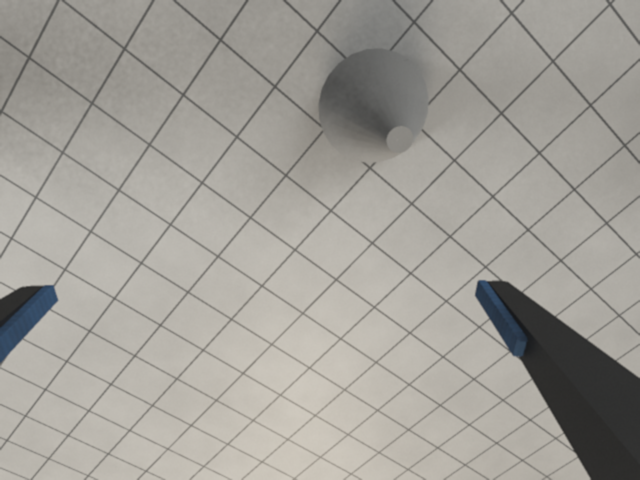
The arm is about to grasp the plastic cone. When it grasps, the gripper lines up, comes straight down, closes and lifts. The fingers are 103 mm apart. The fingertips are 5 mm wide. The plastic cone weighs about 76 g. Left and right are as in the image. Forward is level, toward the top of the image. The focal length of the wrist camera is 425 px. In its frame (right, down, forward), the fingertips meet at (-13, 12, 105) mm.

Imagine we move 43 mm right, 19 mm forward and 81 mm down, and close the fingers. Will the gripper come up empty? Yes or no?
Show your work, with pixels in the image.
Open fingertips: (262, 137) and (517, 136)
Their height above the table: 69 mm
Way in: clear.
The fingers overlap it by 5 mm from their tips.
Width at the pads: 13 mm
Once gripped, the pads press on it about 20° from head-on.
Weight: about 76 g
Center of mass: (379, 116), 0 mm horizontally from the middle of where it's gripped
The pads can hold that.
Answer: No
